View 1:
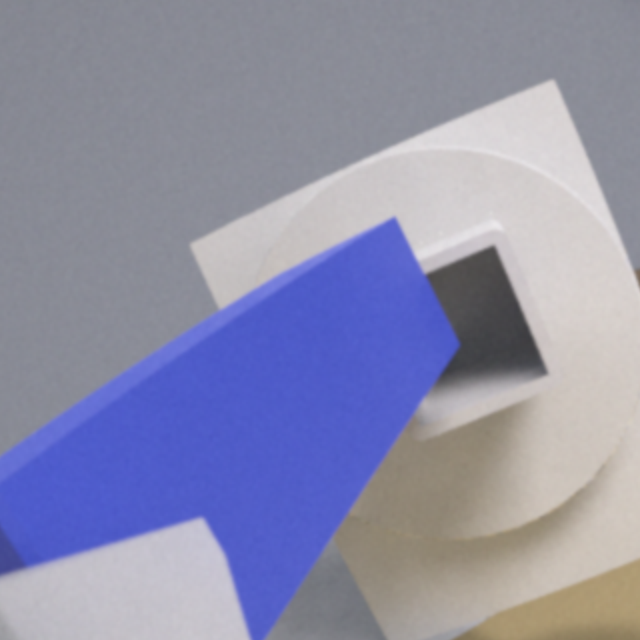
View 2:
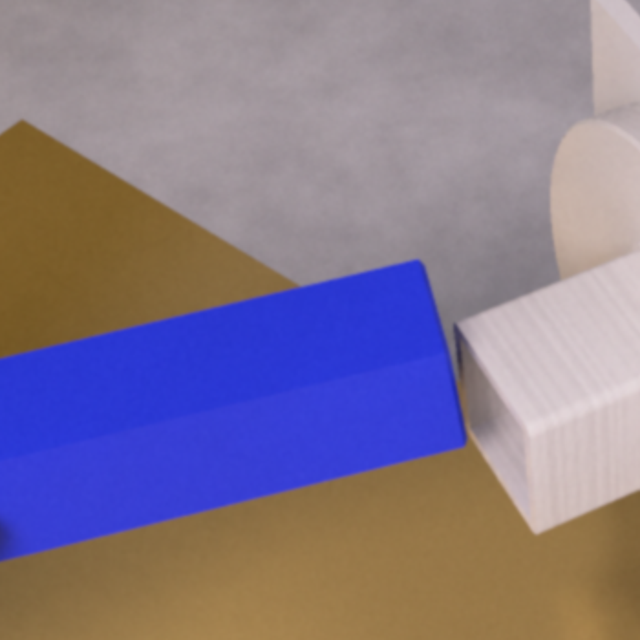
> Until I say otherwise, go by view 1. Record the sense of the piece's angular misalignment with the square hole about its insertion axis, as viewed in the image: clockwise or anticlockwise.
anticlockwise
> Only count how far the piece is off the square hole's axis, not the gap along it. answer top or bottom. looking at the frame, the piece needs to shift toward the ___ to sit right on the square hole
bottom
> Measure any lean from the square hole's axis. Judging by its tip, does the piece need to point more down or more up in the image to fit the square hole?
down
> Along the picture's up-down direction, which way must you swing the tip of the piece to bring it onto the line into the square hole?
Downward
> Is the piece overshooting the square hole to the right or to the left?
left
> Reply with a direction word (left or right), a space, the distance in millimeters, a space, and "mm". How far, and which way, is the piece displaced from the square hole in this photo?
left 20.9 mm
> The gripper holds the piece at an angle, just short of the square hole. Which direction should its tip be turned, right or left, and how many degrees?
Left, 11 degrees
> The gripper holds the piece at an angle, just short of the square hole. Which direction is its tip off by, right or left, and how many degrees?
Right, 11 degrees
